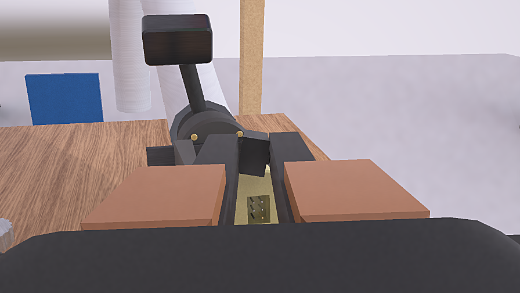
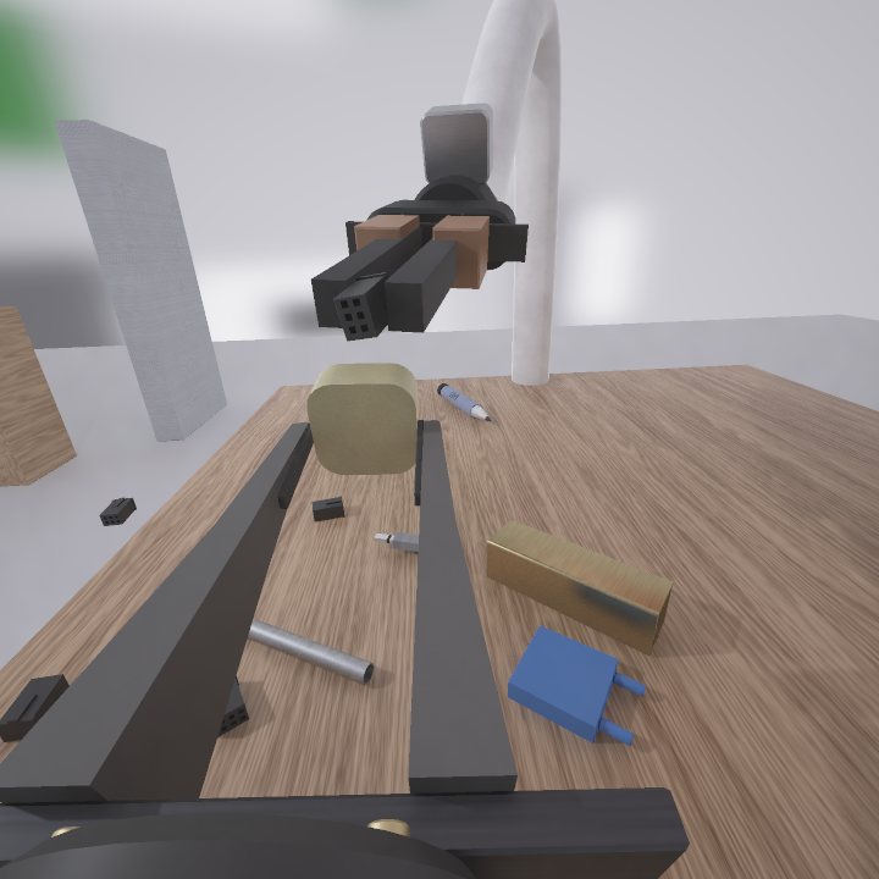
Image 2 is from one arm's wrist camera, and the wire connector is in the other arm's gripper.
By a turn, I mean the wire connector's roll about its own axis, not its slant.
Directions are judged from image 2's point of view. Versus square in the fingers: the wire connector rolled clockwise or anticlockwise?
anticlockwise

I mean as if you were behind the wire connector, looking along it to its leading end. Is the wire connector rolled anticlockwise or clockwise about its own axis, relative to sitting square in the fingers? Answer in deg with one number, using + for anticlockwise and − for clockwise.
-11

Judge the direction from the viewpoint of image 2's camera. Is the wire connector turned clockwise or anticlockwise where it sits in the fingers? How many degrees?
11° anticlockwise
